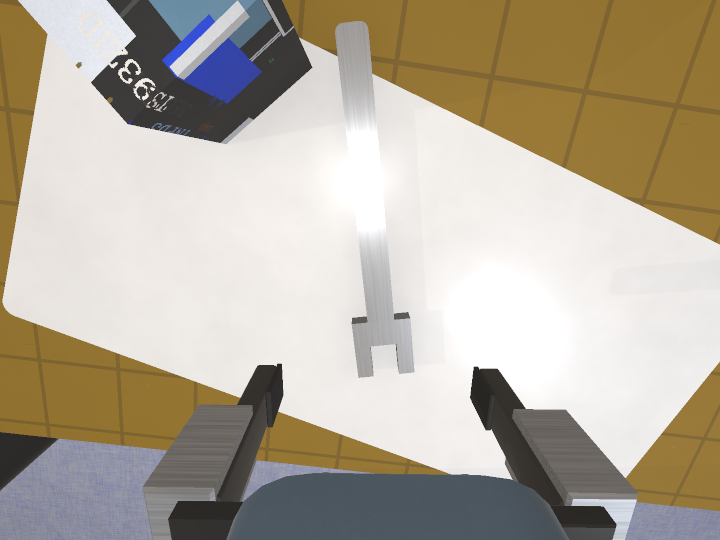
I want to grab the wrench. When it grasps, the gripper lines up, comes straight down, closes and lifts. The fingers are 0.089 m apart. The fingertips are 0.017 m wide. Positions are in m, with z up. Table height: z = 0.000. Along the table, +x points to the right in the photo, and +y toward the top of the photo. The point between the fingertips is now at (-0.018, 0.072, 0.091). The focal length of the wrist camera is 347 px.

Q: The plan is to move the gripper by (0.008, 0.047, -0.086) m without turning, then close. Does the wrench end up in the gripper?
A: Yes.
